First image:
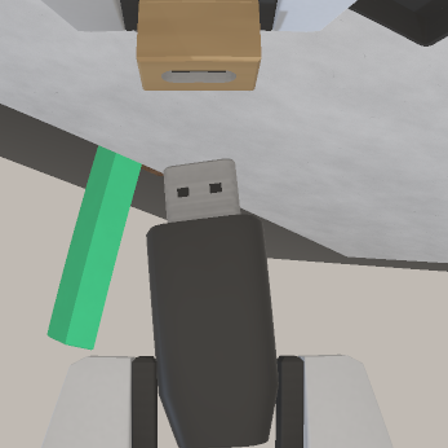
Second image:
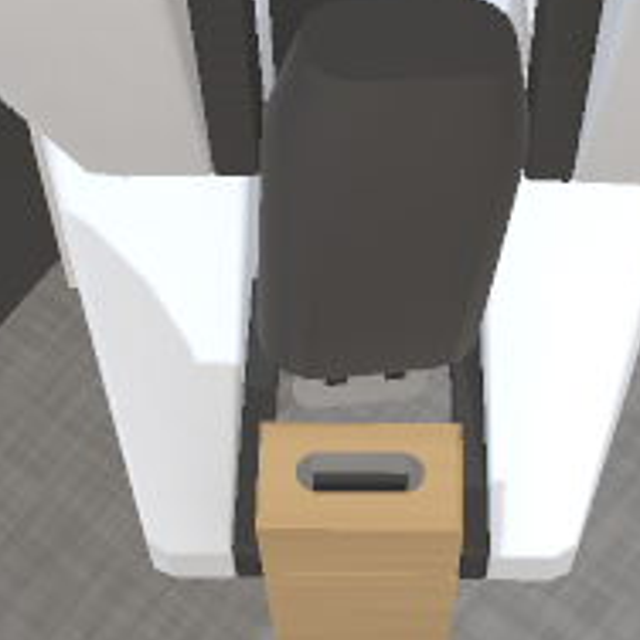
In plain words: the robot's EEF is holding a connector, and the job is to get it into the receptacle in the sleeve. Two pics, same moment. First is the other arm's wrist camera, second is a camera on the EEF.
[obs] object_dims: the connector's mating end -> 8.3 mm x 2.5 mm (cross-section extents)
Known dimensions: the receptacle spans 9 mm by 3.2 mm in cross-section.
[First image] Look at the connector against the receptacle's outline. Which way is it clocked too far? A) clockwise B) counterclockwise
B

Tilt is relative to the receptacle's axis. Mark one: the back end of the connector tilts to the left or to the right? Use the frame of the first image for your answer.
right

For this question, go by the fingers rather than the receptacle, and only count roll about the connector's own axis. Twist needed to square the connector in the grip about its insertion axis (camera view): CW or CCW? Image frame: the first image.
CW
